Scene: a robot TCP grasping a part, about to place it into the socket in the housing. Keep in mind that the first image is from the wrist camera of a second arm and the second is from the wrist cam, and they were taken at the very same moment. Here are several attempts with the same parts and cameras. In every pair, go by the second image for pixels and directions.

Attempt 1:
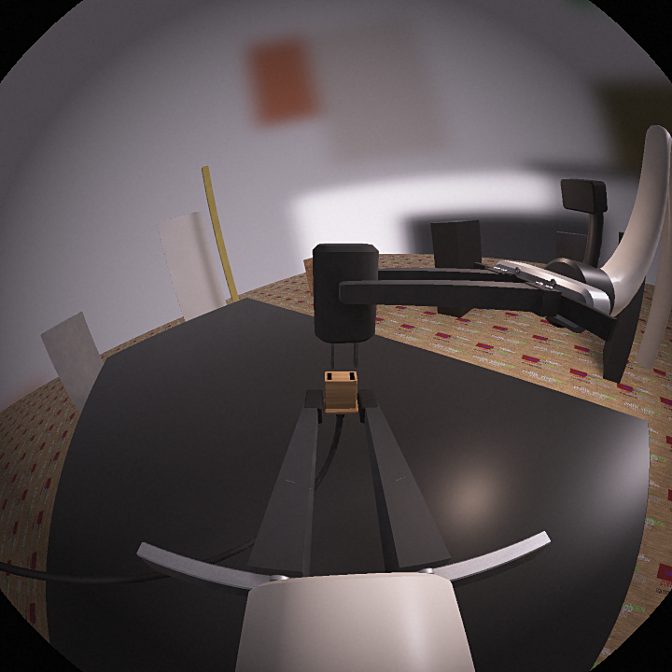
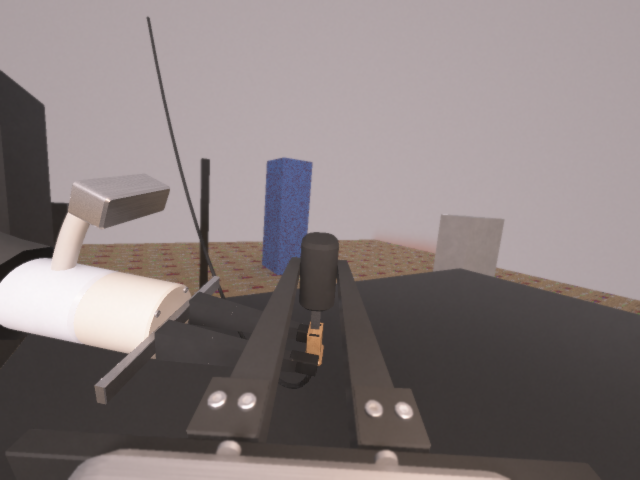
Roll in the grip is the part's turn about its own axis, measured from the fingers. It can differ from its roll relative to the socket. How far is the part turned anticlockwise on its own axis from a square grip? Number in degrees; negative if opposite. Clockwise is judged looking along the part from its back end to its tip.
0

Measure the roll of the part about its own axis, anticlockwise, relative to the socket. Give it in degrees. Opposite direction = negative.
5

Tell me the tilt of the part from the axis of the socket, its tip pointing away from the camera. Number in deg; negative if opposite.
0

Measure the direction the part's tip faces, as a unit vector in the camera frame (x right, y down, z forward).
[-0.06, 0.95, 0.32]

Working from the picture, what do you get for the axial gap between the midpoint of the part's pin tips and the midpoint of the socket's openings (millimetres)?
6.5 mm

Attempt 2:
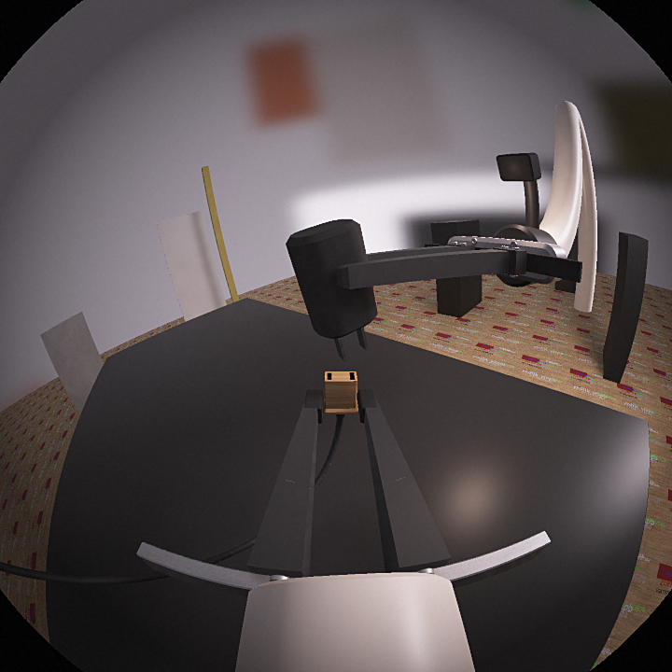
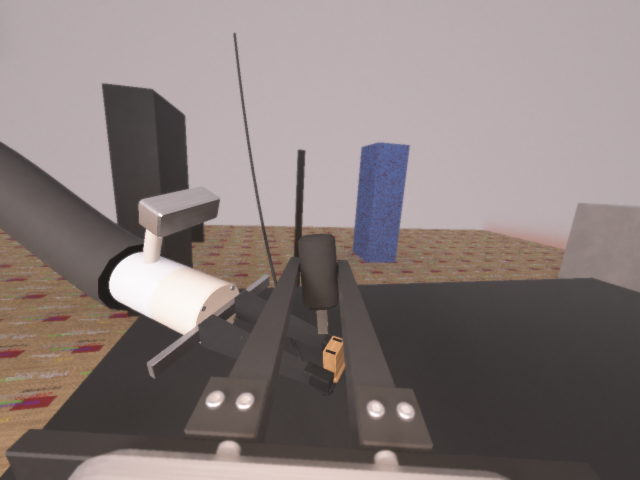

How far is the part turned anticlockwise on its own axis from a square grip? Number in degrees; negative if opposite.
-2

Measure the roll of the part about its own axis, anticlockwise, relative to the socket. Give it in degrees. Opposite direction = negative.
25

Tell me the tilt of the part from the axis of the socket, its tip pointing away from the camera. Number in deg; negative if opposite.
-16

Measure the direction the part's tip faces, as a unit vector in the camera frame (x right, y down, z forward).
[0.07, 0.99, 0.10]

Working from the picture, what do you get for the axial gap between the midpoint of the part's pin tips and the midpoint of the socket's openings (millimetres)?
17.3 mm

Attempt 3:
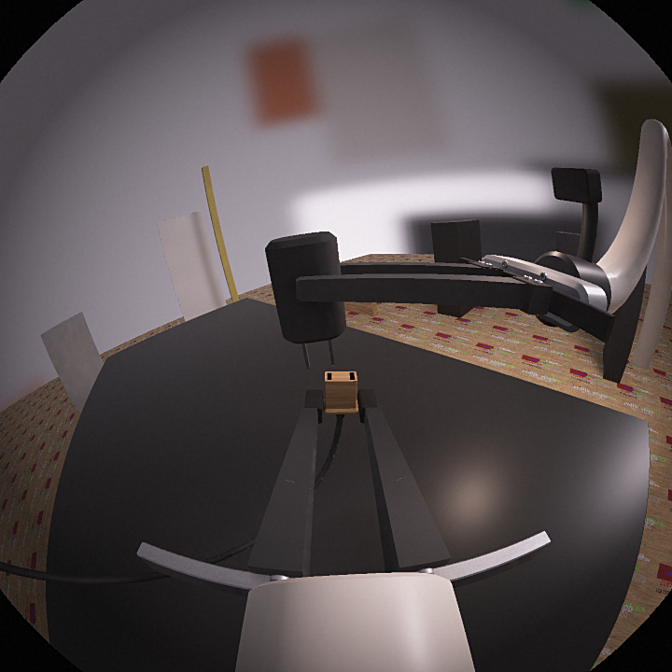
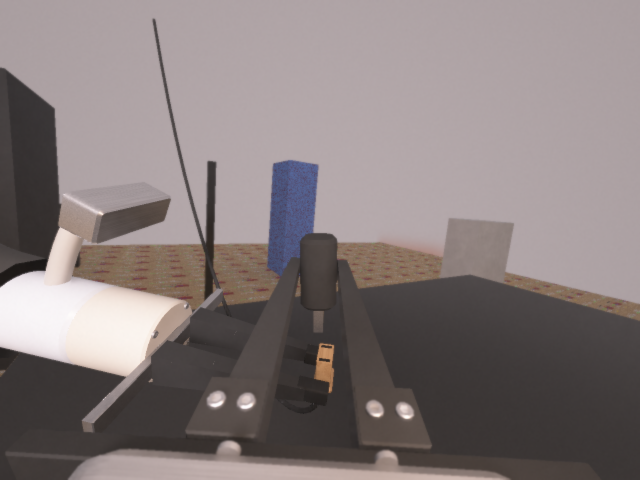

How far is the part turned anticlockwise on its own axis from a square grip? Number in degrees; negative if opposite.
-2

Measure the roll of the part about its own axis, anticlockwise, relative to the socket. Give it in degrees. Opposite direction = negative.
5

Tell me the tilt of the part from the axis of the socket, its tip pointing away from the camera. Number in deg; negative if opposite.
-7

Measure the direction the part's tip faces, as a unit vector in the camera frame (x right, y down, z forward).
[0.00, 0.98, 0.20]

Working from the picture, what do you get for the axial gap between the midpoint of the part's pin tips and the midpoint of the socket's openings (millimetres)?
11.6 mm
